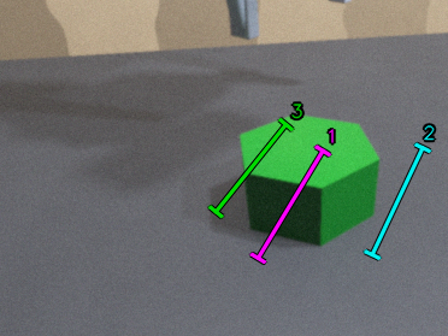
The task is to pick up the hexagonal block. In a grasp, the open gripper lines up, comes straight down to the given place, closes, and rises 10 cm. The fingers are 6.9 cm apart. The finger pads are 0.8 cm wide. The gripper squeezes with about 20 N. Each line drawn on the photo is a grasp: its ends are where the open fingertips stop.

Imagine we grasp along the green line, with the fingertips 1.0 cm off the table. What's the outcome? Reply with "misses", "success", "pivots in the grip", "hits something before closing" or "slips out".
slips out
